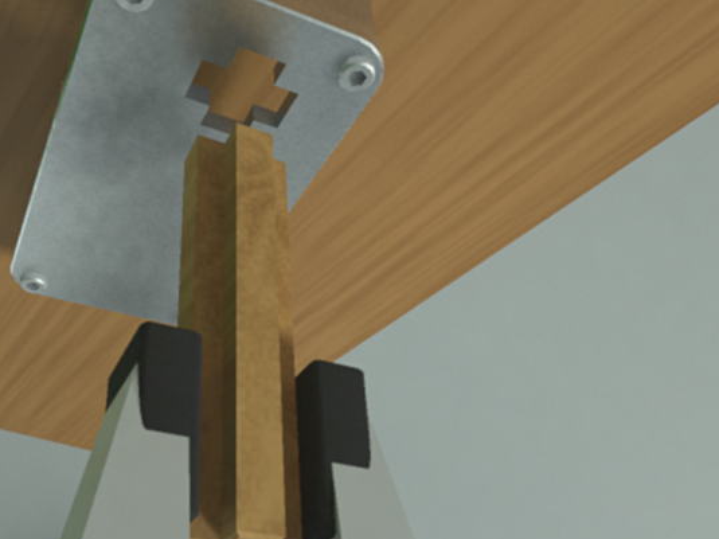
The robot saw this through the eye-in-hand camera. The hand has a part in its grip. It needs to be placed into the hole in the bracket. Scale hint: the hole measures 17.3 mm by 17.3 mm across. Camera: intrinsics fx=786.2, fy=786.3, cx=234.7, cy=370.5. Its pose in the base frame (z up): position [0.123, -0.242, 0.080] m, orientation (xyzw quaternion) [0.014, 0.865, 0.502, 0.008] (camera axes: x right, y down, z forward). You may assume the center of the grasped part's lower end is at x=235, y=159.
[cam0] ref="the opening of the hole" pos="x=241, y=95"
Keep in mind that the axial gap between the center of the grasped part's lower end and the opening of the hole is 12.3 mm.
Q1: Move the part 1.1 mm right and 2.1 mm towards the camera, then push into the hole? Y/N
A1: Yes. It's already straight, so go ahead.
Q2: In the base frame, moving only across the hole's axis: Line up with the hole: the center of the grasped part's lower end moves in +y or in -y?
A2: -y
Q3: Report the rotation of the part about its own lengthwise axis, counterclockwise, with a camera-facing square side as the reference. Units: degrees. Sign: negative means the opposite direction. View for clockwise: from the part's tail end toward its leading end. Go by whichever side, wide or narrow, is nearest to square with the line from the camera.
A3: -23
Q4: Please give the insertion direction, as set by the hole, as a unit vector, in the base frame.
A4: [0.00, 0.00, -1.00]
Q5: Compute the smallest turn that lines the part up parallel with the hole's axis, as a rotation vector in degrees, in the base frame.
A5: [0, 0, 0]
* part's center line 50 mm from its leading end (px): x=235, y=441
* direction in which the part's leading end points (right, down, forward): [0.00, -0.87, 0.50]
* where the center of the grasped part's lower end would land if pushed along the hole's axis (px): x=235, y=105
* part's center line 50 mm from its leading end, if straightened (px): x=235, y=441
